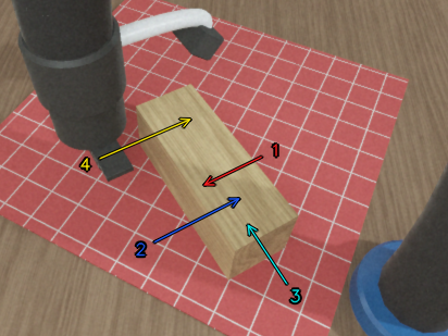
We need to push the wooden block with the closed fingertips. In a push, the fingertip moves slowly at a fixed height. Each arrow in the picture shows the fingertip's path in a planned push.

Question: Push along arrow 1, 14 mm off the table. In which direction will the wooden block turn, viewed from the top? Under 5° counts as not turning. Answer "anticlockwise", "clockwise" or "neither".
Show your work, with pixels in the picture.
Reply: The push goes from [261, 156] to [204, 184].
In the picture, it goes mostly left.
The center of mass is at [208, 175]. Projected to the push's height, it's at [207, 184].
The push's line passes through the center of mass.
Pushing left, through the center of mass, slides it with almost no turn.
Answer: neither
